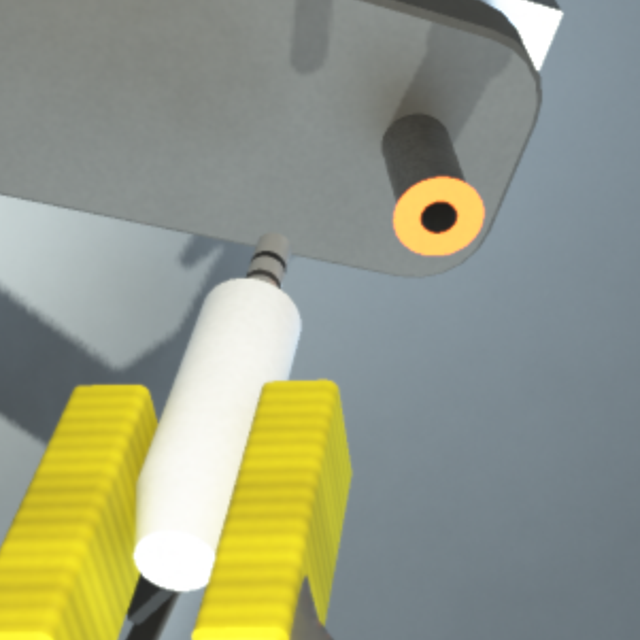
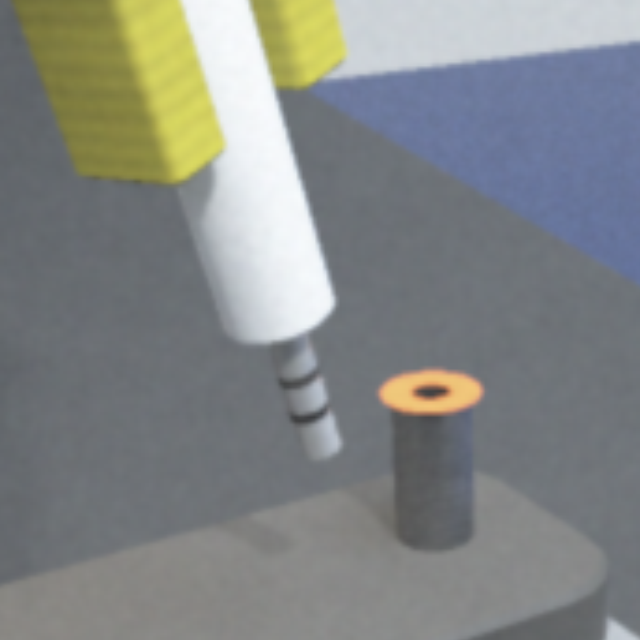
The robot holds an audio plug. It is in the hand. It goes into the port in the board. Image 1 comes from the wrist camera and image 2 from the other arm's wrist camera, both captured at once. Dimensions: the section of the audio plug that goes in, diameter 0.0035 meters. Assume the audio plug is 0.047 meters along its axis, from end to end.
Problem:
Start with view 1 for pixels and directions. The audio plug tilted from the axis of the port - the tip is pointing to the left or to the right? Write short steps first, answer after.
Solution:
Tip at [275, 244]
30 mm back along its center line: [218, 424]
If it were straight, that would be at [304, 437]
The difference has a component of 79.1 px to the left
At about 11.89 px/mm, that's 79.1 / 11.89 = 6.7 mm
Its rear end leans asin(6.7 / 30) = 13° that way, so its tip points to the right
Final answer: right
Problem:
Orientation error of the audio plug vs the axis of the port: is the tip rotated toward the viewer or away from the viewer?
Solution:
away
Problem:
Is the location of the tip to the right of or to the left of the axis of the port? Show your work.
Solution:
Tip at [275, 244], port at [438, 217]
Gap along the axis ≈ 0.4 mm
Pushed straight in, it lands at [274, 242]
Its miss has a component of 165.7 px to the left
Scale that way ≈ 9.73 px/mm
Offset = 165.7 / 9.73 = 17.0 mm
Final answer: left
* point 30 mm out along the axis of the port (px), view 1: [497, 399]
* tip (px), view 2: [322, 453]
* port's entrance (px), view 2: [431, 392]
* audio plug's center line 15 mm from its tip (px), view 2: [275, 302]
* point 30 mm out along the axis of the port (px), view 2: [421, 64]
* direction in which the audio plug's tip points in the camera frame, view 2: [0.21, 0.75, 0.63]
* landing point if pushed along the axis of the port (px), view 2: [323, 457]
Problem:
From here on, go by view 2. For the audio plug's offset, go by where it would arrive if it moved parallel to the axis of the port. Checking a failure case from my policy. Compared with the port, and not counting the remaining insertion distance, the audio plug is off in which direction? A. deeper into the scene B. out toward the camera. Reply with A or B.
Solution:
B
